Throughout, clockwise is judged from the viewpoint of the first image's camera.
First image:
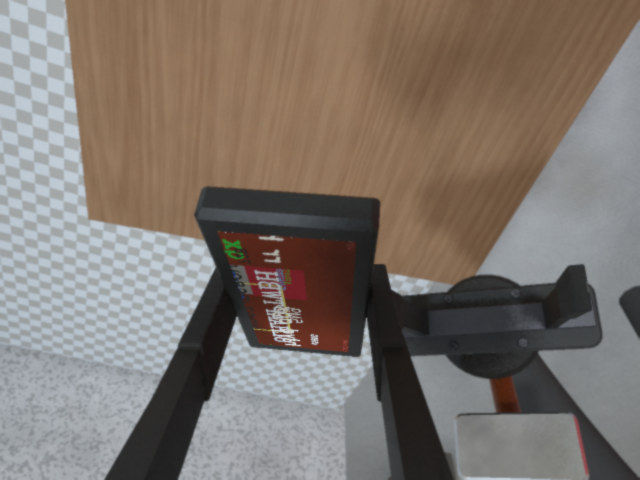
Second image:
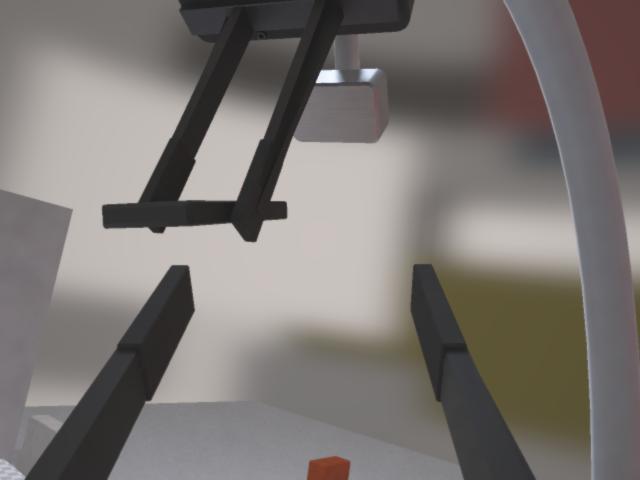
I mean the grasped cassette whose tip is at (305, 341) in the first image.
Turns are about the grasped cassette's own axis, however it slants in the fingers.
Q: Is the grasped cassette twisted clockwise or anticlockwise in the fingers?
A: Clockwise

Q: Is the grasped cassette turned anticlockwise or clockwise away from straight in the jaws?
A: Clockwise
